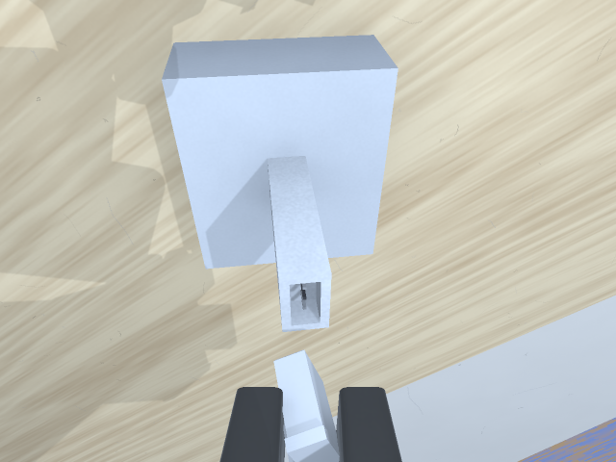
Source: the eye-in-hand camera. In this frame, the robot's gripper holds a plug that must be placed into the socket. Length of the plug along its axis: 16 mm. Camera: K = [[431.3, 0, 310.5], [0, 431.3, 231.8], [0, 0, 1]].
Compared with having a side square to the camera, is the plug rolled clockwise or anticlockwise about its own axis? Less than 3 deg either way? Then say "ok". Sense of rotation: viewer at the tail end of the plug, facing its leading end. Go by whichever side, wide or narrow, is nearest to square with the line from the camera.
Anticlockwise
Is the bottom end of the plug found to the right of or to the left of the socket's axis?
Left
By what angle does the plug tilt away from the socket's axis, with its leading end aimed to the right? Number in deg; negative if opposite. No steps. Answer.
-5
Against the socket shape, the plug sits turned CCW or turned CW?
CCW
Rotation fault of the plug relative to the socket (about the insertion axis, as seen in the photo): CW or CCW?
CCW
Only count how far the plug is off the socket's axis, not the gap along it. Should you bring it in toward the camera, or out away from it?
In toward the camera
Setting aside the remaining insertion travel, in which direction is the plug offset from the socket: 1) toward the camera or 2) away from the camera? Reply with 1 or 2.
2
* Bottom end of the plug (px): (299, 370)
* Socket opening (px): (305, 304)
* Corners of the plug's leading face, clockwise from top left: (273, 359), (304, 348), (322, 380), (295, 390)
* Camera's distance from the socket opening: 8.4 cm
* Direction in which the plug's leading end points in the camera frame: [-0.22, -0.65, 0.73]
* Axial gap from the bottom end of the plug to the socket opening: 11.4 mm
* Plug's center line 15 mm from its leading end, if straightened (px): (309, 459)
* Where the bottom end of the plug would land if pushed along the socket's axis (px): (293, 318)
